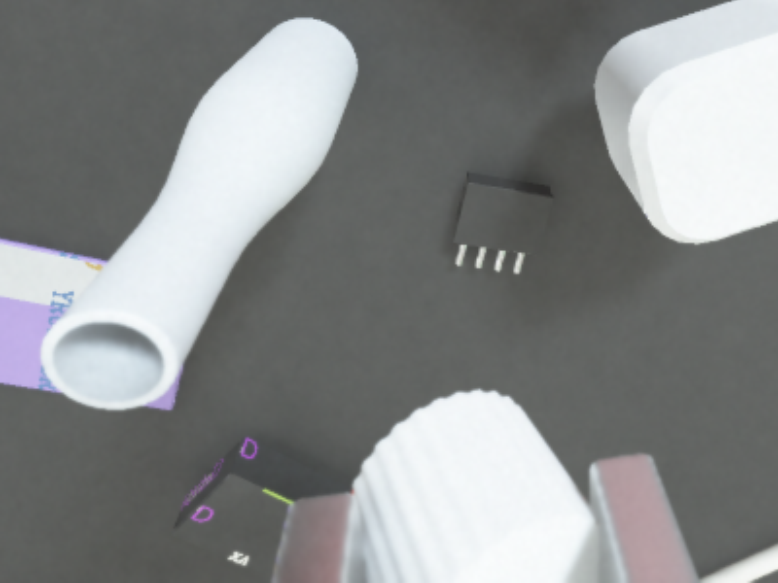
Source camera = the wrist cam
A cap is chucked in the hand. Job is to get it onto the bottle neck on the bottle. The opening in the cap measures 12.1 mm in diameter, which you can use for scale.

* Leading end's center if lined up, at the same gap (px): (88, 394)
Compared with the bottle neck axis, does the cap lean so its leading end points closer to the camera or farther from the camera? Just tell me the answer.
Farther
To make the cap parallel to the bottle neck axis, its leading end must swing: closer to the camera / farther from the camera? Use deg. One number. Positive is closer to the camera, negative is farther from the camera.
+8
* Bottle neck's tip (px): (109, 363)
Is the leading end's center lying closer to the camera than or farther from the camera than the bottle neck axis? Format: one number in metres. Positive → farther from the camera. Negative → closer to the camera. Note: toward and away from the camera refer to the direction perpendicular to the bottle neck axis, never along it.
+0.0035
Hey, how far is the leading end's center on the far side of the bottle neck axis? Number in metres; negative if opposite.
+0.0035
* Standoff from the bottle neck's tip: 0.0034 m
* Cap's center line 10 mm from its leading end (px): (493, 572)
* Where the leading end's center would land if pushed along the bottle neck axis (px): (444, 442)
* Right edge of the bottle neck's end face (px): (176, 373)
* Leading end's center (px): (444, 473)
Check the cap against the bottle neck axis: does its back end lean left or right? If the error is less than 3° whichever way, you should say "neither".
Right
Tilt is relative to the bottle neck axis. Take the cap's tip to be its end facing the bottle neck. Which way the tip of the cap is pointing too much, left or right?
It points too much to the left.
